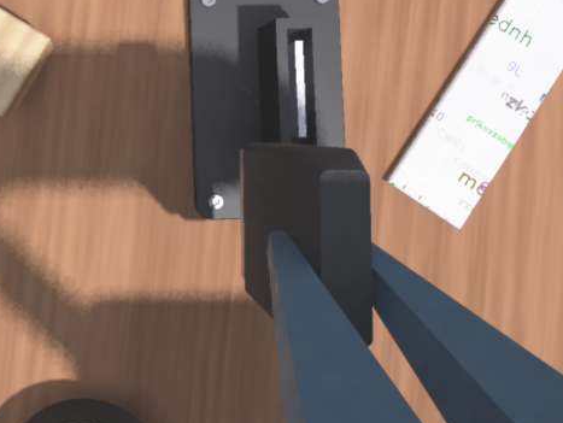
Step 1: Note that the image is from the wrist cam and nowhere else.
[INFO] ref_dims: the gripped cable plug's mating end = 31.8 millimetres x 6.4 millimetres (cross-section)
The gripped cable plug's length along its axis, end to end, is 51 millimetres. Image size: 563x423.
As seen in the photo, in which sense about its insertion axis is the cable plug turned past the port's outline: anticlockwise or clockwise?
clockwise

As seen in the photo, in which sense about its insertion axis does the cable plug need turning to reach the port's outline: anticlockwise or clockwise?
anticlockwise

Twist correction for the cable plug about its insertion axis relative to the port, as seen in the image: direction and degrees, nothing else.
counterclockwise 2°

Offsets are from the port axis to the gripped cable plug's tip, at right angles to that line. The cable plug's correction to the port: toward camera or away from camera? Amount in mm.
Away from camera, 11 mm.

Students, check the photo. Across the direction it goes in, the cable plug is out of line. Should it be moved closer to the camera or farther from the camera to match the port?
Farther

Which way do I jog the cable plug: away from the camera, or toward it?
away

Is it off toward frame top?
No

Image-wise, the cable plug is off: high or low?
Low
